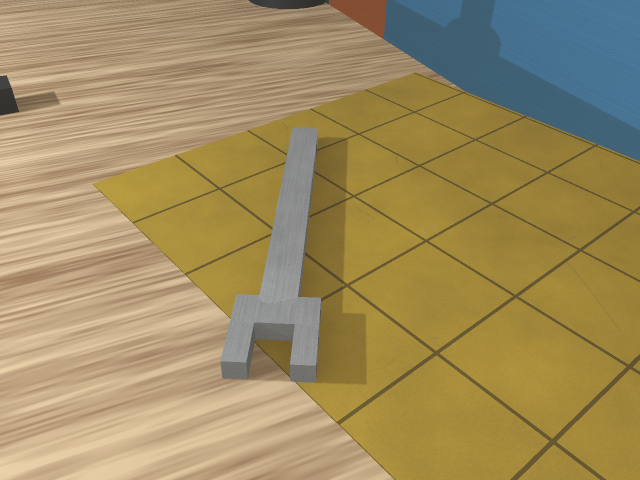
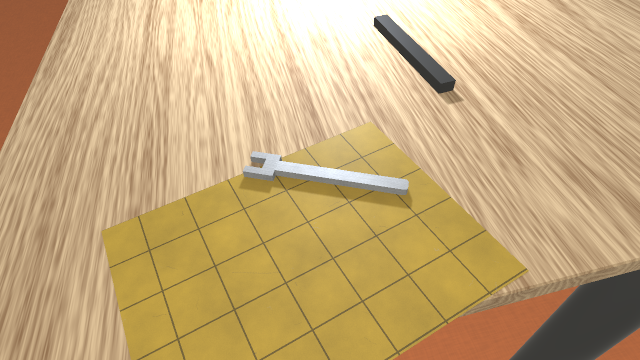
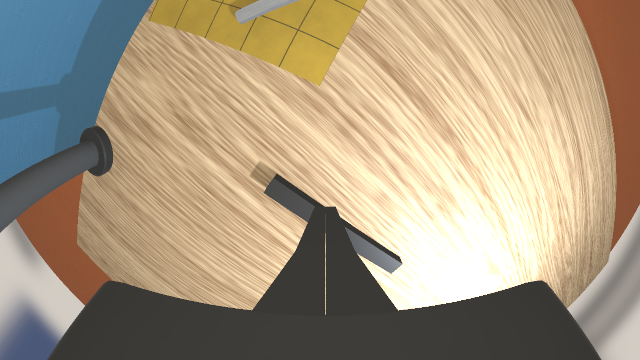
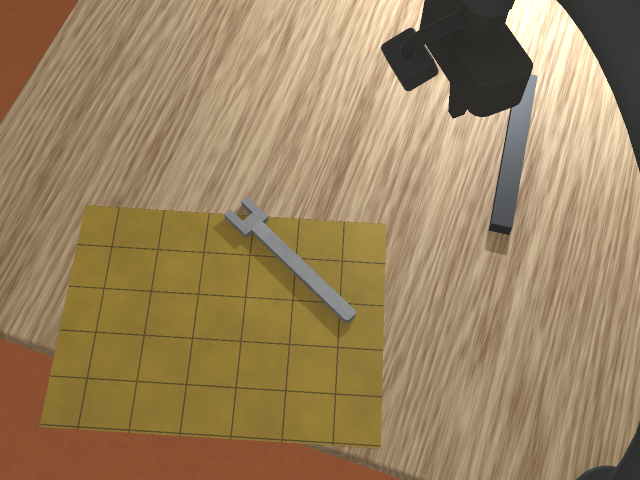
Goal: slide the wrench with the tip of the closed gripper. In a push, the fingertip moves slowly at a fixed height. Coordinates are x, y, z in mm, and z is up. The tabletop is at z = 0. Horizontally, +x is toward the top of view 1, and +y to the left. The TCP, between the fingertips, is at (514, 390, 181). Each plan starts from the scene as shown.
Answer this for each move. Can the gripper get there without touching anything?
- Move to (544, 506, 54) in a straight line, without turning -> Yes
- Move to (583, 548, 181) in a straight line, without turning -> Yes
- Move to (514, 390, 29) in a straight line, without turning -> Yes
